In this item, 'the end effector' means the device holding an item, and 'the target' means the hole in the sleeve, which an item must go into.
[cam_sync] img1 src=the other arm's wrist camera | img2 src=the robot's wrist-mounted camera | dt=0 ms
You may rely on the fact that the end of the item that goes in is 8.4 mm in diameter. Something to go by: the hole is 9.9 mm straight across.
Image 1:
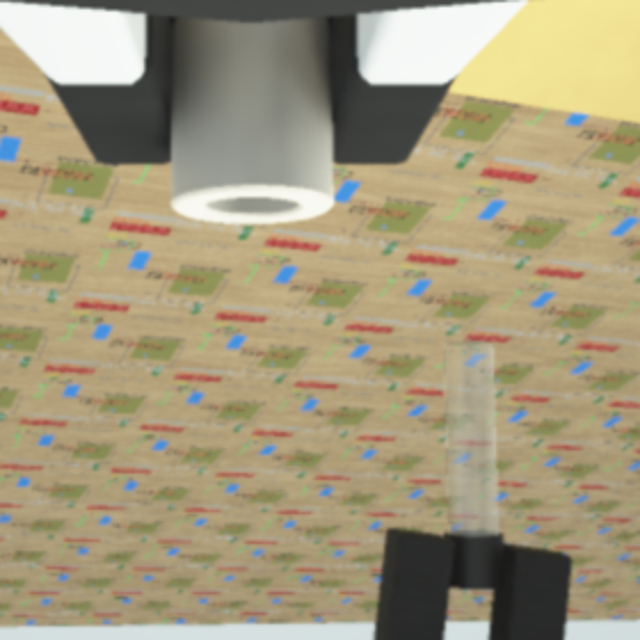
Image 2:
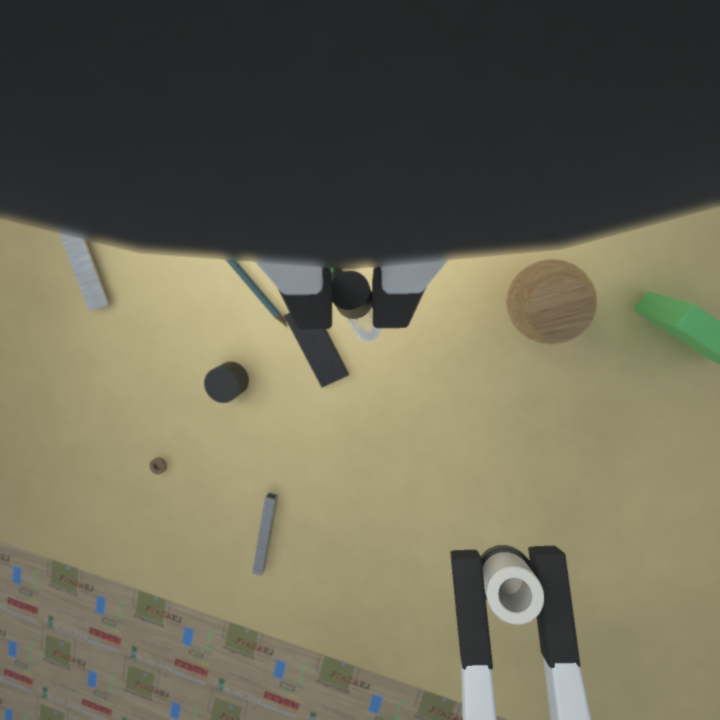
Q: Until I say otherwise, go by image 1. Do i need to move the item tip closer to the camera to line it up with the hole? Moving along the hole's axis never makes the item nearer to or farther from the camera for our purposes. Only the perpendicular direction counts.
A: yes
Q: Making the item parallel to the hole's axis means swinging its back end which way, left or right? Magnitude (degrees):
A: 0 deg
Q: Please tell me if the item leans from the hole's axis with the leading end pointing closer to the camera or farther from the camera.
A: closer
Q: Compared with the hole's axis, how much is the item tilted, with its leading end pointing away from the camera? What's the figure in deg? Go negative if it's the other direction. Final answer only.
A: -2
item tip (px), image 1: (468, 342)
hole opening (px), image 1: (252, 207)
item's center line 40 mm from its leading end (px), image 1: (474, 577)
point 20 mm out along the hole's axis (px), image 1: (253, 402)
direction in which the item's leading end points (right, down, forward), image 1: [0.00, -0.99, 0.12]
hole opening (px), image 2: (515, 595)
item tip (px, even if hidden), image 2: (368, 329)
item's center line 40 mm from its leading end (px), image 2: (350, 291)
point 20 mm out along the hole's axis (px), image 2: (528, 619)
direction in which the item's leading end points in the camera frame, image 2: [0.13, 0.17, 0.98]
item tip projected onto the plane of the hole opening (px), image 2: (370, 332)
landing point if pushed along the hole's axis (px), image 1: (467, 309)
